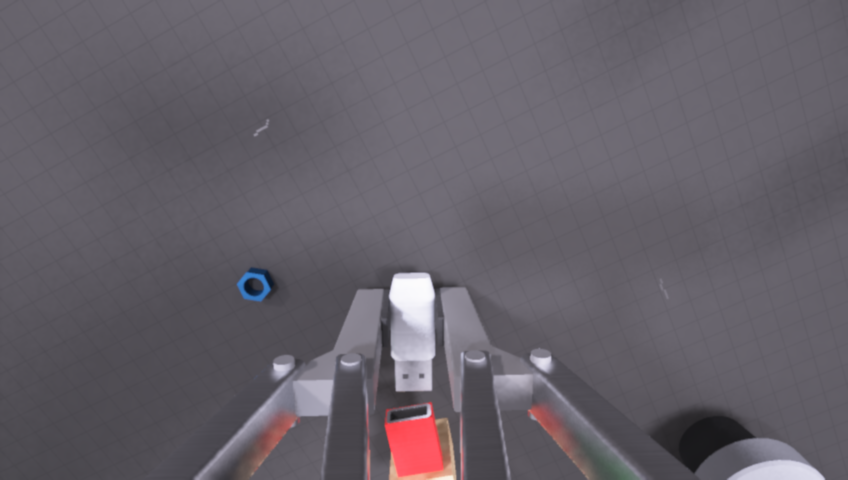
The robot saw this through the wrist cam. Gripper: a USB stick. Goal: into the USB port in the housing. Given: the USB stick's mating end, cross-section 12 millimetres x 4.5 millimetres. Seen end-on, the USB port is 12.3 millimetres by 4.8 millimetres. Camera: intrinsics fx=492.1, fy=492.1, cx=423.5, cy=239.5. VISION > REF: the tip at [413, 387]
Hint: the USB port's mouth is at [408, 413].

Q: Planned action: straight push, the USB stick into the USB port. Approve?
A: Not yet. Tilt the USB stick's back end 10° left, pivoting on its tip. Move the USB stick 3.5 mm left and 7.1 mm to the near side. Then guide it straight in.
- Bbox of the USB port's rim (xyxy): [389, 405, 427, 421]
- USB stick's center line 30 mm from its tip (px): [412, 304]
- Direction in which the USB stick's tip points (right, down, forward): [0.01, 0.96, 0.27]
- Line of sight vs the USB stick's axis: 58°
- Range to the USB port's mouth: 16.9 cm
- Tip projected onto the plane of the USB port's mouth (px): [416, 398]
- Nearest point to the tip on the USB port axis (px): [406, 402]
